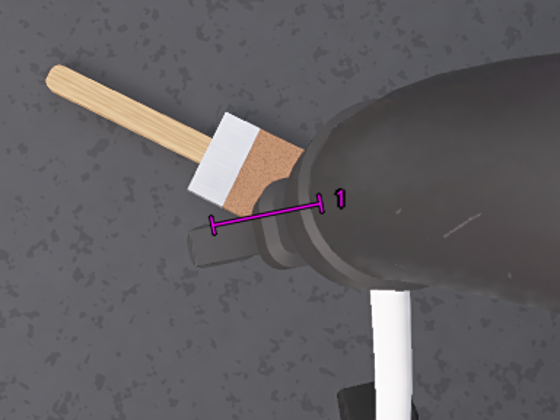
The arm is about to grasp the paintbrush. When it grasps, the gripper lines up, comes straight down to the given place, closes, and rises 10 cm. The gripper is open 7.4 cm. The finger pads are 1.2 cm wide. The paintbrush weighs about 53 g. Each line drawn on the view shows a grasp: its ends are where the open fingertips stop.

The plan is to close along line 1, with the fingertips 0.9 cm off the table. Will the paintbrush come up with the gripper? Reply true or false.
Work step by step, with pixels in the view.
Open fingertips: [212, 225] and [320, 203]
Way in: clear.
The fingers overlap it by 0.3 cm from their tips.
They meet a corner or a slope.
That's too steep for friction to hold.
Answer: false
